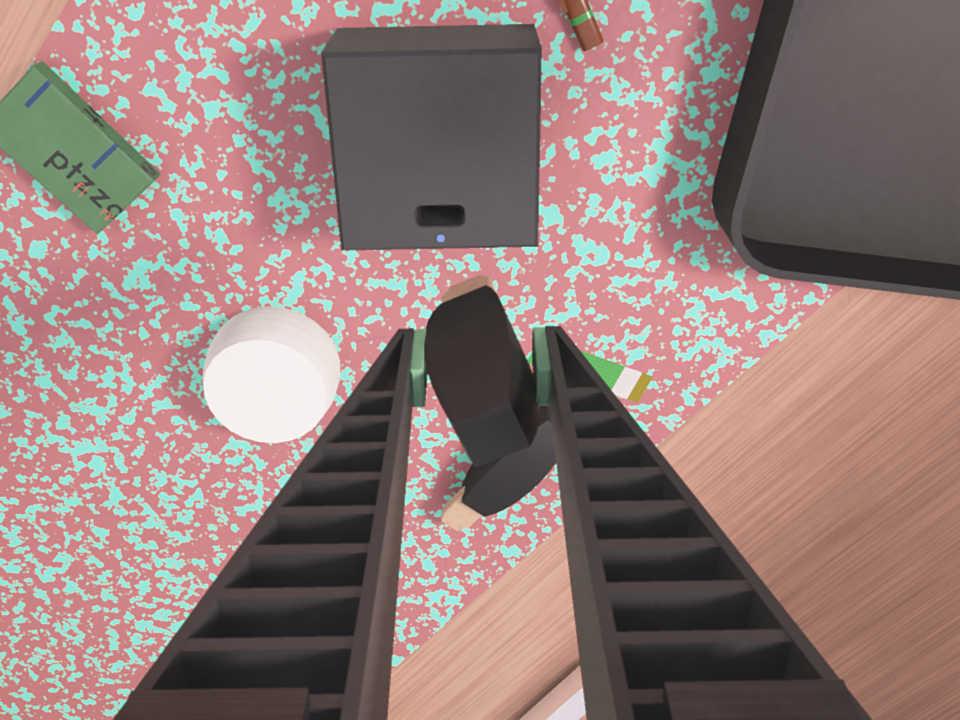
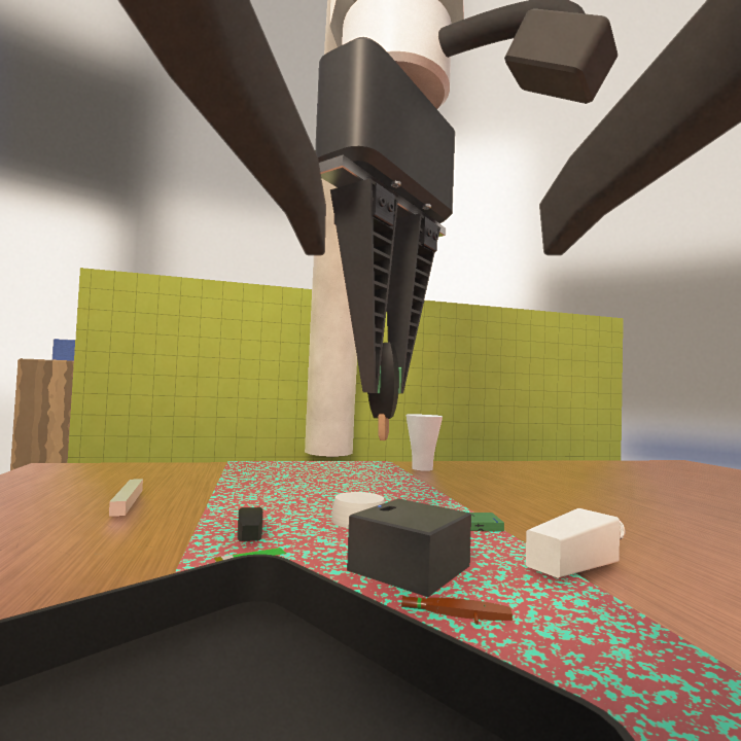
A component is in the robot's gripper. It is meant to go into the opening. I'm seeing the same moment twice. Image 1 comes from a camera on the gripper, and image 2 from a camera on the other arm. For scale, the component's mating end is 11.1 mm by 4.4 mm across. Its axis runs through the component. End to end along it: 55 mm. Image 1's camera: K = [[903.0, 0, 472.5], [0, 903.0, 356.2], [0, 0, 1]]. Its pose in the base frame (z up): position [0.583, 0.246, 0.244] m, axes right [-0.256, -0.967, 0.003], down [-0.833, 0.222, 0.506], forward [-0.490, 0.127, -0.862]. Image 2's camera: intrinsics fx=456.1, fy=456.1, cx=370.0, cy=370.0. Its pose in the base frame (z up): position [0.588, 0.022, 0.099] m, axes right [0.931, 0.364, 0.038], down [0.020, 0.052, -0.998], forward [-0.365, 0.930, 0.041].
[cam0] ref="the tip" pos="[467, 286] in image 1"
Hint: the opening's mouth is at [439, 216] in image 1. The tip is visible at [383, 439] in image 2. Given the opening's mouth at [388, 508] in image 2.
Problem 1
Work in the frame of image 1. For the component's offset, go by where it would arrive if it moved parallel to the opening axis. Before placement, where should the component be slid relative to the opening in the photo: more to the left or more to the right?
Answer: It should be slid more to the left.
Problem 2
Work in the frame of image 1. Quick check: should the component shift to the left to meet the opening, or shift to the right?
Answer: It should shift to the left.
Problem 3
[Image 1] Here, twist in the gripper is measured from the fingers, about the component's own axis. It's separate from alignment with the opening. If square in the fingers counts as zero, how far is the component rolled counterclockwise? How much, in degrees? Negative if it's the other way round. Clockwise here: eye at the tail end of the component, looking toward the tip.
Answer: 21
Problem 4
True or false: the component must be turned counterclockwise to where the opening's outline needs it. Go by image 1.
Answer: False
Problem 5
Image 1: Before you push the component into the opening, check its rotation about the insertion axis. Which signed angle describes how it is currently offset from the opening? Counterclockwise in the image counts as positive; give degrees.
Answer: +21°
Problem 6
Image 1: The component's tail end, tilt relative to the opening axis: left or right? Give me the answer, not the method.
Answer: right
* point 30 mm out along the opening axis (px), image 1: [435, 266]
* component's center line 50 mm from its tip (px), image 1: [489, 418]
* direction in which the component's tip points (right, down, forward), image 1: [-0.08, -0.50, 0.86]
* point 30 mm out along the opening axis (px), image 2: [390, 456]
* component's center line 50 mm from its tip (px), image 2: [383, 351]
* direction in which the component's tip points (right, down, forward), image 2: [0.00, 1.00, 0.02]
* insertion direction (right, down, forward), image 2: [-0.04, 1.00, -0.04]
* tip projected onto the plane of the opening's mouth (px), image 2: [381, 510]
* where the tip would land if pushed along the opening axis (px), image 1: [468, 216]
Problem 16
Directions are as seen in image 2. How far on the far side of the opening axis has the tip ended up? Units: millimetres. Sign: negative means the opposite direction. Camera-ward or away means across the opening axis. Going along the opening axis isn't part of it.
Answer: -5.9
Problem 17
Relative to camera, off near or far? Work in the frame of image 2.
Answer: Near
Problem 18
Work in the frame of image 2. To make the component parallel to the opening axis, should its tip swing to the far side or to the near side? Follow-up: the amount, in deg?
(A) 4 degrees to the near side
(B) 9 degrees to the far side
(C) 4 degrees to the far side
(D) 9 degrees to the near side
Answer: A
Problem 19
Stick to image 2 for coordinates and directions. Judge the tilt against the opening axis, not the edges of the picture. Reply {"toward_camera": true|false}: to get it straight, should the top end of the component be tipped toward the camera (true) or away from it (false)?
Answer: {"toward_camera": false}
